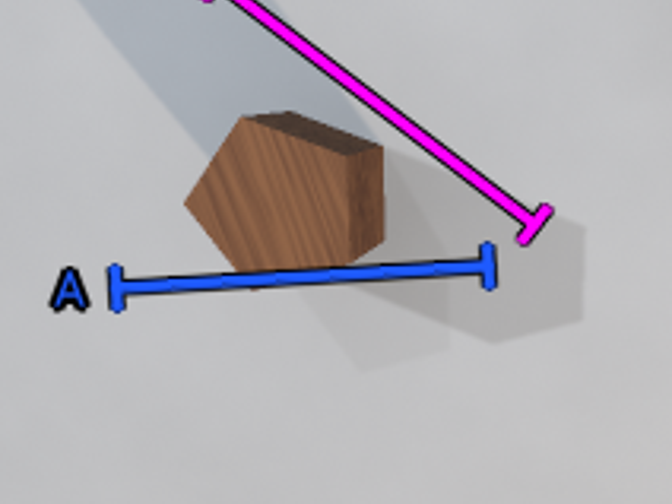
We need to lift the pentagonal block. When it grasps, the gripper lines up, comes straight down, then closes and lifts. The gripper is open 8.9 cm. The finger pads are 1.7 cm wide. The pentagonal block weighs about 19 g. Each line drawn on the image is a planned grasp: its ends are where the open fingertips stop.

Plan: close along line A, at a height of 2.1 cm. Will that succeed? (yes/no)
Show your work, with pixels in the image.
Open fingertips: (116, 288) and (488, 266)
Way in: clear.
The fingers overlap it by 1.1 cm from their tips.
Width at the pads: 2.7 cm
Once gripped, the pads press on it about 20° from head-on.
Weight: about 19 g
Center of mass: (298, 198), 1.4 cm horizontally from the middle of where it's gripped
The pads can hold that.
Answer: yes
